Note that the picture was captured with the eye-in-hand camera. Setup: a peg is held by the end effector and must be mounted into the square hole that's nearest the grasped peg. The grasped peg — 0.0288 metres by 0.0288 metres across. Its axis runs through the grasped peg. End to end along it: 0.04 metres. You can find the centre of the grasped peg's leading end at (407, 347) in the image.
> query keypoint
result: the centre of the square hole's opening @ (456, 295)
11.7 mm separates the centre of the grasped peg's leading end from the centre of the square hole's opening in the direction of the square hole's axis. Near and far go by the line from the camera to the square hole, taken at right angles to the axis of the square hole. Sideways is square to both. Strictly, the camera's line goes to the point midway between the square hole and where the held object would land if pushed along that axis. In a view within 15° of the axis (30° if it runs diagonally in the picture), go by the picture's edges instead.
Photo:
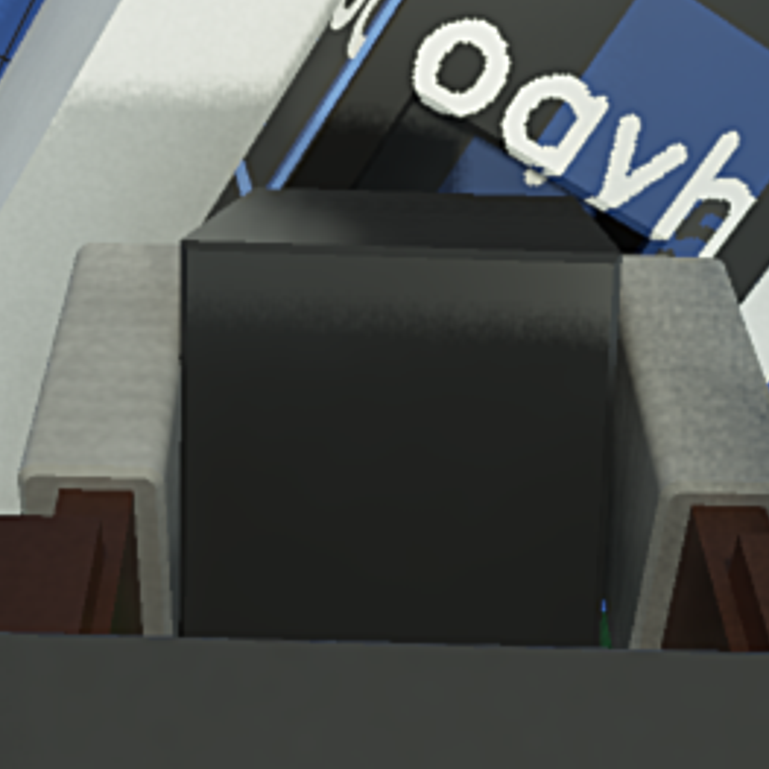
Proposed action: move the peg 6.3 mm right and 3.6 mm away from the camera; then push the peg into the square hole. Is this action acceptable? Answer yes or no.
No. Tilt the peg's back end 5° right and 19° away from the camera, pivoting on its leading end. Roll it 31° clockwise, as seen from its back end. Then make that move, and push it straight in.

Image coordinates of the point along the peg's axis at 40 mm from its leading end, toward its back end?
(391, 461)

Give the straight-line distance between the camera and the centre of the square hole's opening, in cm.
15.3 cm

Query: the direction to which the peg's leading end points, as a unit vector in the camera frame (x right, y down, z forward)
[0.09, -0.17, 0.98]

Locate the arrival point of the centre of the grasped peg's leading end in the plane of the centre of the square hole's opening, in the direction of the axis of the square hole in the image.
(384, 295)
